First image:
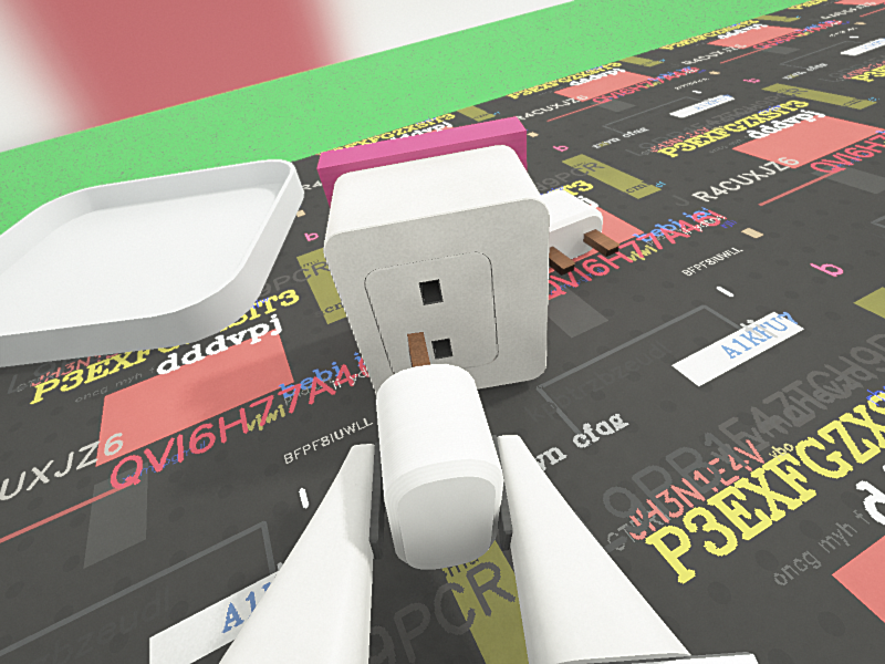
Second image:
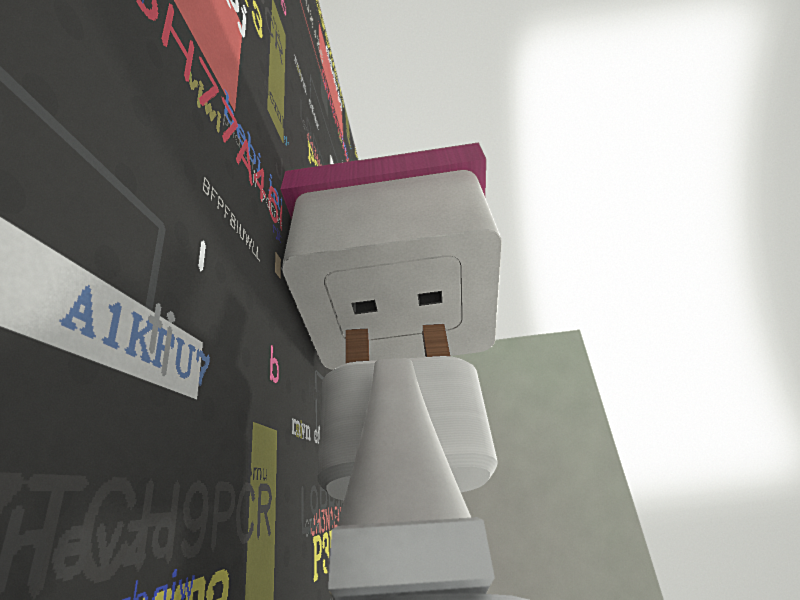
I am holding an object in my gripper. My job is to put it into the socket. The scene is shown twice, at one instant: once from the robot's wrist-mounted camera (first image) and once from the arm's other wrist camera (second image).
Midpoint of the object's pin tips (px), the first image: (418, 371)
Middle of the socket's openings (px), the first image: (437, 322)
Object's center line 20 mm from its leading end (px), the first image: (429, 432)
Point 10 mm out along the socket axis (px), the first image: (440, 345)
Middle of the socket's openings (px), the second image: (397, 302)
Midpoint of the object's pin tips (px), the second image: (395, 329)
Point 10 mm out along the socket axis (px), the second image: (399, 325)
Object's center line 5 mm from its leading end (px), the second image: (396, 343)
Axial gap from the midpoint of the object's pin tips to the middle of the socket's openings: 17.7 mm
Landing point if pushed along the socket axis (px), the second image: (392, 288)
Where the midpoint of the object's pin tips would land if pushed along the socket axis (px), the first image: (414, 328)
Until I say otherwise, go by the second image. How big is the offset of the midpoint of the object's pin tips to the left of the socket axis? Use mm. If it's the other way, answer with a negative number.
1.3
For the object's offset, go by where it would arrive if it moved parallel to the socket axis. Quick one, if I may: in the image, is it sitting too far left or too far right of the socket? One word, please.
left
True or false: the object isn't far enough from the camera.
True
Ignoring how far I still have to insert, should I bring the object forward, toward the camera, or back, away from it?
I should bring it back.
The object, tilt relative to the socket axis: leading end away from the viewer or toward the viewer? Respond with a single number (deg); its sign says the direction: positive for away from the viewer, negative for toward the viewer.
-4
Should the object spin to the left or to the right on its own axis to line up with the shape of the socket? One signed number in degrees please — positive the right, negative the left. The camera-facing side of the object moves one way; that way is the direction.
-7
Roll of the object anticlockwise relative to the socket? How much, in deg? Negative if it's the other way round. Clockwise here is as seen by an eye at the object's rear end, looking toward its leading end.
-7
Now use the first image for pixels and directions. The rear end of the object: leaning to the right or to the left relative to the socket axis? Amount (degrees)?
Right, 4 degrees
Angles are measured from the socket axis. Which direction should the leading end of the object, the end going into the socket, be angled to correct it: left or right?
right
